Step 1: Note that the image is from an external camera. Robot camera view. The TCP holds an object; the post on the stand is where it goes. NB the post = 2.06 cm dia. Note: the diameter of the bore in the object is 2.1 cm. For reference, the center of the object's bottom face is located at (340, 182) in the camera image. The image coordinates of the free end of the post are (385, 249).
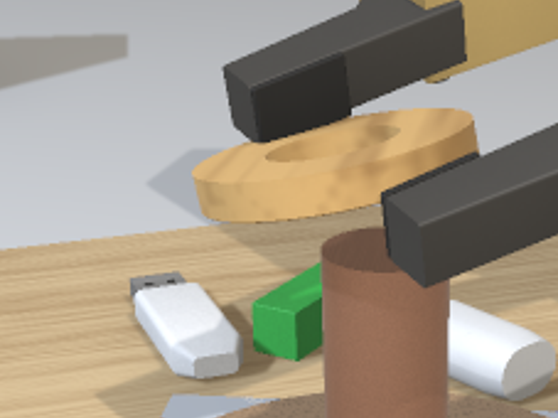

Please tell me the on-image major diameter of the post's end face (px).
129
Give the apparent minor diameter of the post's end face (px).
46
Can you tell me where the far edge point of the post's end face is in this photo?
(384, 227)
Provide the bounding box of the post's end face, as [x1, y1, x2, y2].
[320, 227, 450, 272]
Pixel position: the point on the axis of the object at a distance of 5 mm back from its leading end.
(333, 150)
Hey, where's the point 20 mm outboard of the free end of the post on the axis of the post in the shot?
(384, 125)
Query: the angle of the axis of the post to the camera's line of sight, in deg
70
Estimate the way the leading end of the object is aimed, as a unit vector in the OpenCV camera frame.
[0.18, 0.91, 0.36]
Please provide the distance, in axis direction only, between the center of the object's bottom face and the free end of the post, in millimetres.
12
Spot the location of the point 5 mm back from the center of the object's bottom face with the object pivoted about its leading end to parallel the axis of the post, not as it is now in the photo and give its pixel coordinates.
(339, 151)
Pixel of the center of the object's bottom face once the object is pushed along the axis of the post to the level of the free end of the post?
(342, 258)
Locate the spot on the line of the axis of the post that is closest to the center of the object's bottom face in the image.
(384, 174)
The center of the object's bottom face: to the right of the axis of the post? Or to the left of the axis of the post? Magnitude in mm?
7 mm left
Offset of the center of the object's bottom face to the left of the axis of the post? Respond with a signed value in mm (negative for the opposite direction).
+7
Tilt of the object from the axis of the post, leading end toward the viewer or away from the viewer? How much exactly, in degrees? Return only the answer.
7 deg toward
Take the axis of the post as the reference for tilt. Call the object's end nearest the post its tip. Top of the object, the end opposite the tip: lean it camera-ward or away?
Camera-ward
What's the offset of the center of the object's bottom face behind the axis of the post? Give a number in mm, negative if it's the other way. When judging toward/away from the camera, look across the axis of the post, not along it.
-4
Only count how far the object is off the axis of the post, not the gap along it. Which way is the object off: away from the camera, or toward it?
toward
